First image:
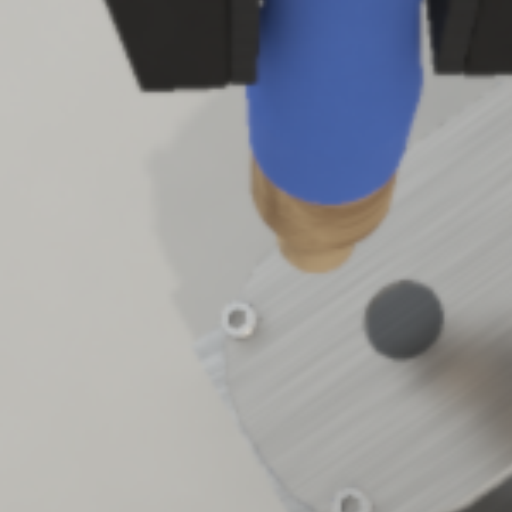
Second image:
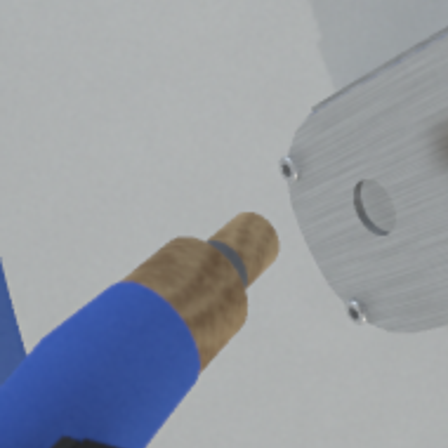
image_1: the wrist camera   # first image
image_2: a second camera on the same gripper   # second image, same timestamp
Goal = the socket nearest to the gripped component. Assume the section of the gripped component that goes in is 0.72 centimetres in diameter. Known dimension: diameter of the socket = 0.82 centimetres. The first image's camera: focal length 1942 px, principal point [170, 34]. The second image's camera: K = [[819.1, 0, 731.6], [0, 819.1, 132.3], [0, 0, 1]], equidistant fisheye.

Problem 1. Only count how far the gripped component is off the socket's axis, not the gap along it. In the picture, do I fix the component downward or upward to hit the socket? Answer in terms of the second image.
Fix it downward in the picture.
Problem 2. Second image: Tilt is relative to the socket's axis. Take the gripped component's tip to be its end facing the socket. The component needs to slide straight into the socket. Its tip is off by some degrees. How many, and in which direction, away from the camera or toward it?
19 degrees, away from the camera.
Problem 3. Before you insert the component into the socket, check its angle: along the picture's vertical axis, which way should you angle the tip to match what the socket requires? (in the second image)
Down
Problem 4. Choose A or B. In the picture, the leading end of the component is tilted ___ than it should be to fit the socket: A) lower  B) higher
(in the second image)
B
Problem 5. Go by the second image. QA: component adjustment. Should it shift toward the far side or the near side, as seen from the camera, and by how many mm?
Near side, 1 mm
